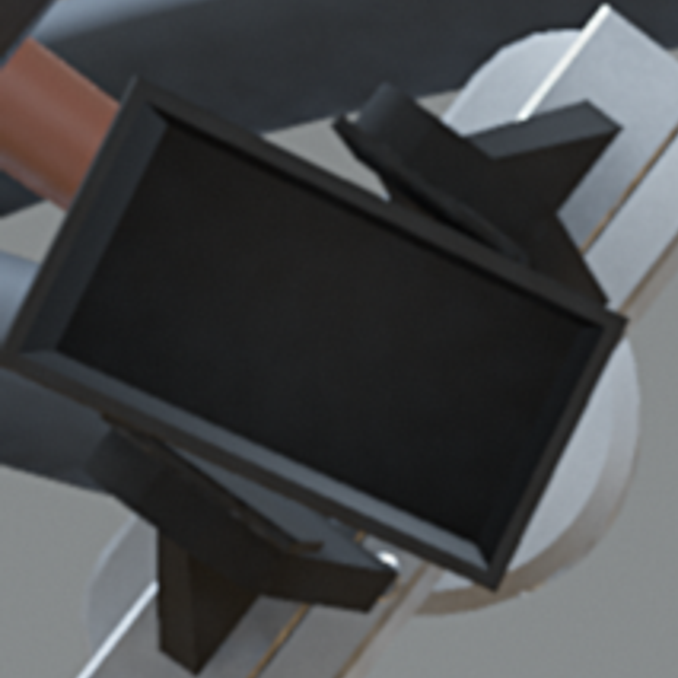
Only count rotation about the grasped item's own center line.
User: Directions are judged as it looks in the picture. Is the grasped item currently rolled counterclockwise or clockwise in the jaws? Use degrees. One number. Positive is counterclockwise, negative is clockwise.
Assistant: 11

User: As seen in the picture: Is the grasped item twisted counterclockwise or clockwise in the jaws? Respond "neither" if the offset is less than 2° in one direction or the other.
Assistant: Counterclockwise

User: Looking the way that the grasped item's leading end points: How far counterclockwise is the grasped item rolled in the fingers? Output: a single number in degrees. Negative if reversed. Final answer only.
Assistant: -11
